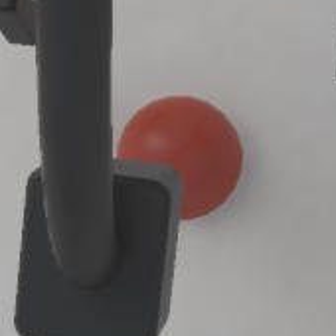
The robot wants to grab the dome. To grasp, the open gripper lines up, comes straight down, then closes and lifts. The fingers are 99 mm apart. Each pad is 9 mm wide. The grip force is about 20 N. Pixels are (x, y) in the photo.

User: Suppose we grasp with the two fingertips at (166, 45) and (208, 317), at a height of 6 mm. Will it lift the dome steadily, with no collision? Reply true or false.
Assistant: true
